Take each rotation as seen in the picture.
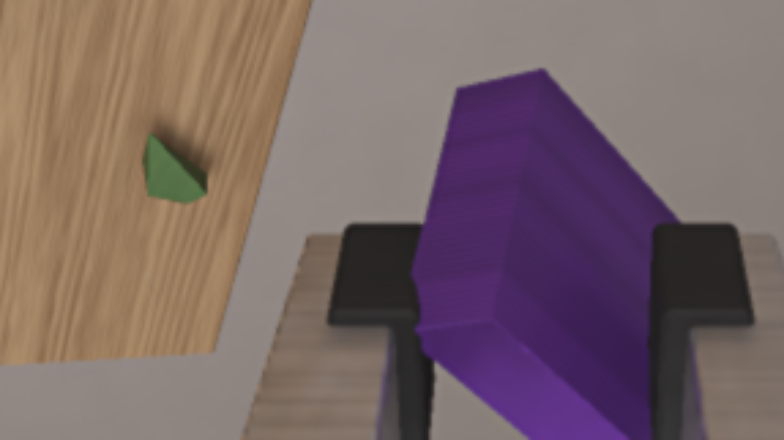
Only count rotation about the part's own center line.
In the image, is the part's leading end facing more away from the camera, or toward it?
away
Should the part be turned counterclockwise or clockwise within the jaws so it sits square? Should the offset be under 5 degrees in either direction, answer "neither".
clockwise
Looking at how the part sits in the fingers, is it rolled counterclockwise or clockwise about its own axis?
counterclockwise
